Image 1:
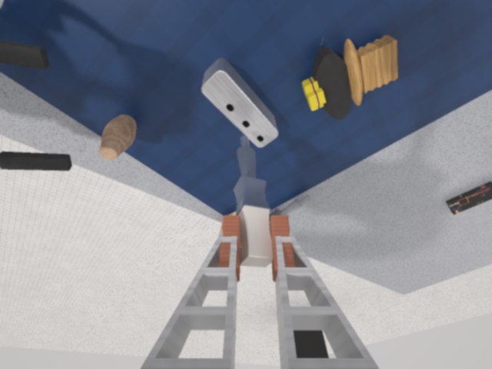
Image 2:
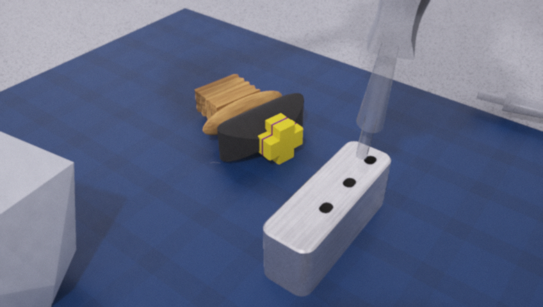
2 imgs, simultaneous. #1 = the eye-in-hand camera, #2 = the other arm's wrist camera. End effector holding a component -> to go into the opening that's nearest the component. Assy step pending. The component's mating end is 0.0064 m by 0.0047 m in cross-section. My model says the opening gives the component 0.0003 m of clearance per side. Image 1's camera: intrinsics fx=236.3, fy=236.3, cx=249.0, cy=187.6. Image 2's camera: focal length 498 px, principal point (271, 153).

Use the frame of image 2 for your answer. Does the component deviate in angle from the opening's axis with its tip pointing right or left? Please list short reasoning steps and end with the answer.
Tip at (361, 155)
50 mm back along its center line: (390, 43)
If it were straight, that would be at (377, 46)
The difference has a component of 13.1 px right
At about 2.86 px/mm, that's 13.1 / 2.86 = 4.6 mm
Its rear end leans asin(4.6 / 50) = 5° that way, so its tip points left
So: Left
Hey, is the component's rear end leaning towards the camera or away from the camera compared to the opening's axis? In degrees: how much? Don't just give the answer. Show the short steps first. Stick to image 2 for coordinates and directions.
If it were straight, the component would be seen about 51° from end-on
It's seen about 56° from end-on
Its rear end leans 56 - 51 = 5° away from the camera, so its tip points towards the camera
So: Away, 5°
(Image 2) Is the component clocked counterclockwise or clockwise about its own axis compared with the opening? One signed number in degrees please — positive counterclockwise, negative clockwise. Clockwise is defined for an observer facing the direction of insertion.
28
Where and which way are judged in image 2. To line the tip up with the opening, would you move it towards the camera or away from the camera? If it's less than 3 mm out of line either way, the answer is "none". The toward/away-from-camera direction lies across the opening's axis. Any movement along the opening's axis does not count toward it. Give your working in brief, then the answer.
Image 2: tip at (361, 155), opening at (349, 182)
Image 1: tip at (244, 138), opening at (246, 124)
Let g be the gap along the axis, d the offset away from image 2's camera, and s the offset to the right in image 2
s ≈ 3.4 mm
In image 2 it looks 12.0 mm out along the axis: 0.74 g + 0.67 d - 0.01 s = 12.0
In image 1 it looks -2.2 mm across the axis (right is positive): 0.87 d - 0.49 s = -2.2
Solving: g = 16.8 mm, d = -0.6 mm
So: none
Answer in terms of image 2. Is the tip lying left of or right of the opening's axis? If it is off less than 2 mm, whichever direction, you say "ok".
Right
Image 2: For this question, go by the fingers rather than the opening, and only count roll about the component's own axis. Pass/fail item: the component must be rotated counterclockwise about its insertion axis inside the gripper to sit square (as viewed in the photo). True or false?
True
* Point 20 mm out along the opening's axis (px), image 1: (247, 137)
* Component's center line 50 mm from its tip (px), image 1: (249, 187)
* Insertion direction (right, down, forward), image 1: [-0.06, -0.71, 0.70]
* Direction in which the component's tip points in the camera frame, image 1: [-0.08, -0.78, 0.62]
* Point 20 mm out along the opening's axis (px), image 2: (354, 147)
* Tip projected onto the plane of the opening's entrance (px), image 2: (357, 184)
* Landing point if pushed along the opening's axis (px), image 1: (243, 127)
